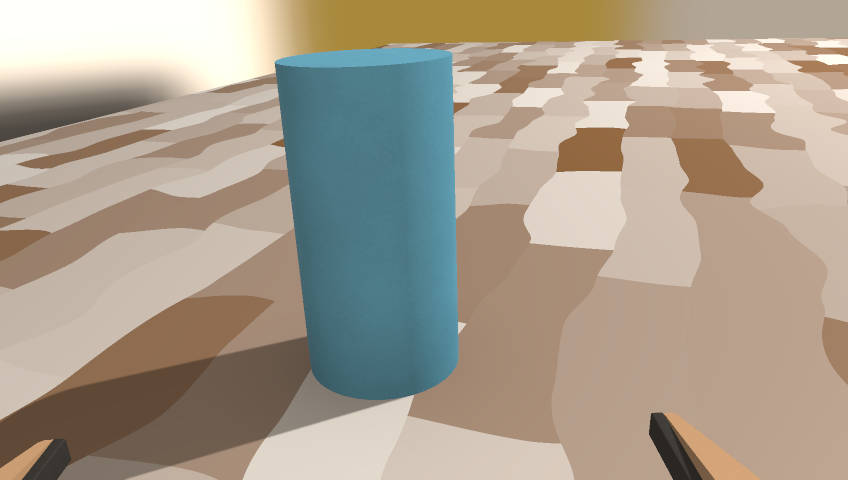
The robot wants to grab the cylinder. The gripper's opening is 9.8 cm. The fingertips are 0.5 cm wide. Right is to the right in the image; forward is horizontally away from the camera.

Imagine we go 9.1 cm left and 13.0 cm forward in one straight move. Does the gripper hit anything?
Yes
